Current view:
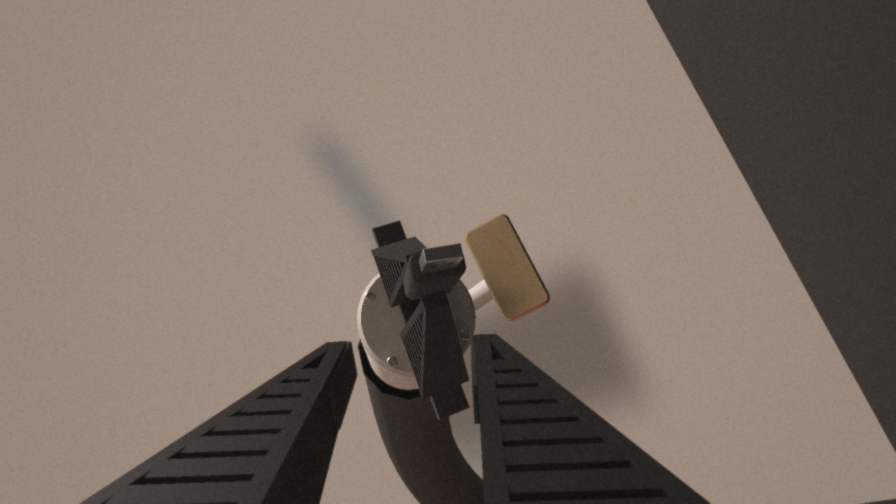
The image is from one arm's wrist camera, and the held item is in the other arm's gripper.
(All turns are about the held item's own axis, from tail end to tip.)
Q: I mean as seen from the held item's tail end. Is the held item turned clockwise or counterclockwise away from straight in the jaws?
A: counterclockwise

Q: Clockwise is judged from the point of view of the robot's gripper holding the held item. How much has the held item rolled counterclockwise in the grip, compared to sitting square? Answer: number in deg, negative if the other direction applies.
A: 8

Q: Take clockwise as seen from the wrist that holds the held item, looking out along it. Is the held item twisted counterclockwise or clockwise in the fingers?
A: counterclockwise
